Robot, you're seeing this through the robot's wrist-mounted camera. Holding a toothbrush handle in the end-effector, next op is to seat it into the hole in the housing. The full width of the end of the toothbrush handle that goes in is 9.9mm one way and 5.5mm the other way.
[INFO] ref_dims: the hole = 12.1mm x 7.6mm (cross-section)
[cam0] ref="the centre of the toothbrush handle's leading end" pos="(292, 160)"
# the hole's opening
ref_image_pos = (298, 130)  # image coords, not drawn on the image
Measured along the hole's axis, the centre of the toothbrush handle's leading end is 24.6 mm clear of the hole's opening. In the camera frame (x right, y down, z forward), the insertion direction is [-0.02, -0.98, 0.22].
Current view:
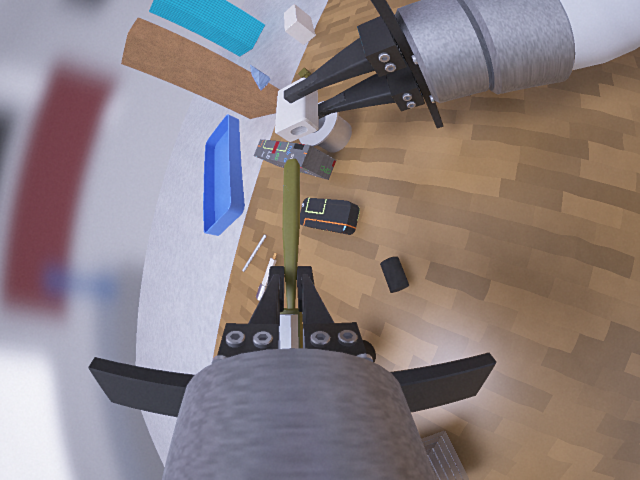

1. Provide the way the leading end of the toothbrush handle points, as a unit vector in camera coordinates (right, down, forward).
[-0.02, -0.98, 0.22]

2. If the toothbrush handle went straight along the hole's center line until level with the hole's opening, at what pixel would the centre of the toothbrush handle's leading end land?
(293, 127)

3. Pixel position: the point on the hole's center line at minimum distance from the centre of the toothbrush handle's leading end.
(298, 163)

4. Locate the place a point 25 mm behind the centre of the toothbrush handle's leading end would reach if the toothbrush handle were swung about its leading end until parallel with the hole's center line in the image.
(291, 199)

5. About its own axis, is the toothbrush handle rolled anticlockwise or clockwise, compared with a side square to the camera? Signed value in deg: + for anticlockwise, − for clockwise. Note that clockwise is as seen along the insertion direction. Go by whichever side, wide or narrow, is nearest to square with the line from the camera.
24.0

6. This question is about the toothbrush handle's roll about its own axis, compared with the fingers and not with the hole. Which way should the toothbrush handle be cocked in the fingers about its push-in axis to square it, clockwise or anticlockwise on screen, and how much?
clockwise, 24.0°

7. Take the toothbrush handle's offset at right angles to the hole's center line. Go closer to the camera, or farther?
Farther.

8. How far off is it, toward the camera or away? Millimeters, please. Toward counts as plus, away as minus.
+4.1 mm

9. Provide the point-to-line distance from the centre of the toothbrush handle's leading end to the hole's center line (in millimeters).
5.6
